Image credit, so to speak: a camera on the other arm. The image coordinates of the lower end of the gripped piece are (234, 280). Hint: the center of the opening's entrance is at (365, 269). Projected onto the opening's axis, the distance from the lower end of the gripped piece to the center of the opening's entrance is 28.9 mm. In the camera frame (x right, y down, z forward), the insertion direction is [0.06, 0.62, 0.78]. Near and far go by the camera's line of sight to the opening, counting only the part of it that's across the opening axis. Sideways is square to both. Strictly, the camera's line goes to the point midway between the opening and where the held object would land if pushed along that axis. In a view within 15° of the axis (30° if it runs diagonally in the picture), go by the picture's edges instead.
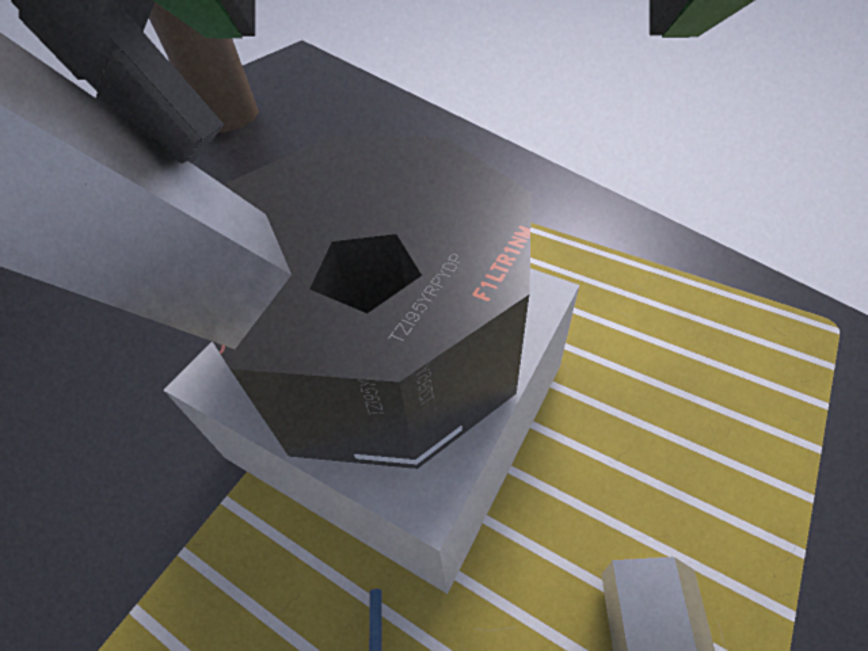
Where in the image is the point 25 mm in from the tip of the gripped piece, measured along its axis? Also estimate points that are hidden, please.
(151, 239)
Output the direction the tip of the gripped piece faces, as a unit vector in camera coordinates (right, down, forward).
[0.44, 0.31, 0.84]
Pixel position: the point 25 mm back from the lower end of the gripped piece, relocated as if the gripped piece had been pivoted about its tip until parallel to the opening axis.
(195, 208)
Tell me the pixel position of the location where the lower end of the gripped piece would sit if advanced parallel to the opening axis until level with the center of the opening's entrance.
(267, 343)
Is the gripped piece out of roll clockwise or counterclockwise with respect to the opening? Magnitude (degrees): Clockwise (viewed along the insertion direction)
0°
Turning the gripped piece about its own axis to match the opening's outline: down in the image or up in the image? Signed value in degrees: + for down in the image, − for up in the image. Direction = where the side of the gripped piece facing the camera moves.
0
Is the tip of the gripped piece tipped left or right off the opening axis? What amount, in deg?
28° right
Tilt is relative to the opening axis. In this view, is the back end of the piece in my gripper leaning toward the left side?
Yes
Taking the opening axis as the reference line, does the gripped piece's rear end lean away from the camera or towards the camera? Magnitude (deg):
7° towards
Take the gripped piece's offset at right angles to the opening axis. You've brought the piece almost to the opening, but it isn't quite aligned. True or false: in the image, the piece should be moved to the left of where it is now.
False
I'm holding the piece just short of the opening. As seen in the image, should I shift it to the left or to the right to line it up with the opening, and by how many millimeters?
To the right, 38.5 mm
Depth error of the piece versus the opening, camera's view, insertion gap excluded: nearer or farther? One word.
nearer
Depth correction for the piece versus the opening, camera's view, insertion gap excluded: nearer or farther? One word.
farther
